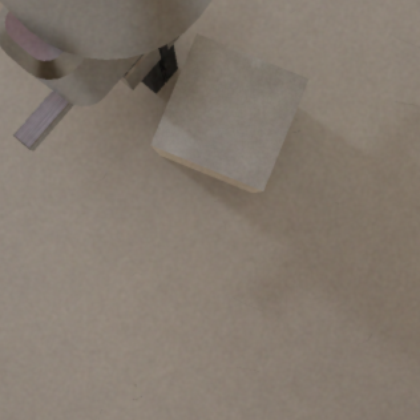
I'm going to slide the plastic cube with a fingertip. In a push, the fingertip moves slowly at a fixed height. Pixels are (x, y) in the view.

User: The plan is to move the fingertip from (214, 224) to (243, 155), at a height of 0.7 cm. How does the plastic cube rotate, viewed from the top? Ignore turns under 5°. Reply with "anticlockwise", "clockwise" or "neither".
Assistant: anticlockwise
